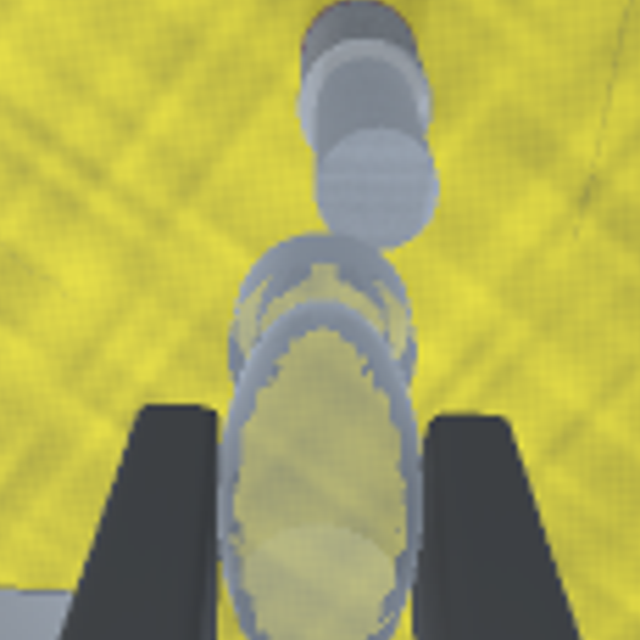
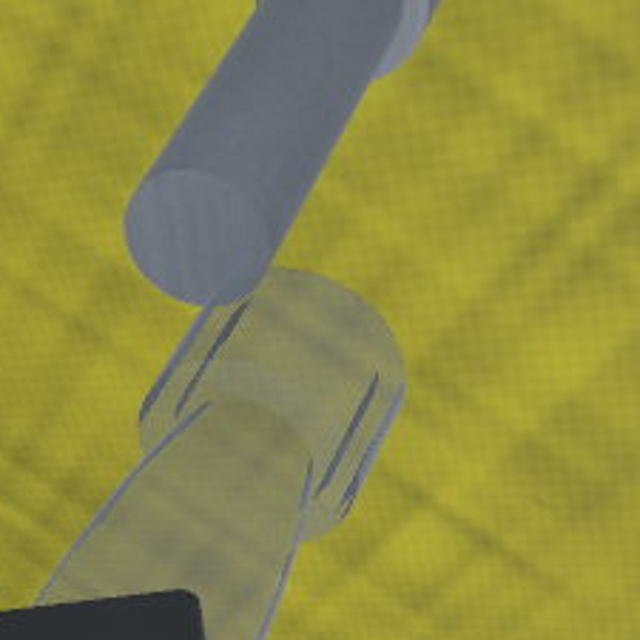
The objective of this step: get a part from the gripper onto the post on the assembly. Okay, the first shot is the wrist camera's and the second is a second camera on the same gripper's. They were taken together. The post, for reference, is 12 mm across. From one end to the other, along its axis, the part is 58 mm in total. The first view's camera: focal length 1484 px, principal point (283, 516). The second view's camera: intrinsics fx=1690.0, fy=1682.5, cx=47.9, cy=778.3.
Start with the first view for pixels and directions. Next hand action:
Swing the part's rear end 2.2° away from the camera, pivoting on its leading end. Shift the part 6.0 mm right and 9.8 mm toward the camera. Then push it straight on.

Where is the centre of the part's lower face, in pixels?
(322, 318)

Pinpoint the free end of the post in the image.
(376, 190)

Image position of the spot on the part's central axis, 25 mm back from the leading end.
(321, 409)

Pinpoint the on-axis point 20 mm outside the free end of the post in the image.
(385, 249)

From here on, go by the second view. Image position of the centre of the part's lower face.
(298, 362)

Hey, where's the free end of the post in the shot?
(195, 240)

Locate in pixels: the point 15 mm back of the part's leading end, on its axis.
(227, 489)

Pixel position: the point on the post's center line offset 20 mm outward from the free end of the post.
(103, 393)

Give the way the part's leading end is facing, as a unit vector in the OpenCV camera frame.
[0.41, -0.73, 0.54]

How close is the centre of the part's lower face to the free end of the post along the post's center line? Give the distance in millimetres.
7.9 mm

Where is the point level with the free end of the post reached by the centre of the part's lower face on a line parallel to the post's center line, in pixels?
(328, 303)

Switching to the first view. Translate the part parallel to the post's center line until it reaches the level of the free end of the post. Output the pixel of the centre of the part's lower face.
(322, 292)
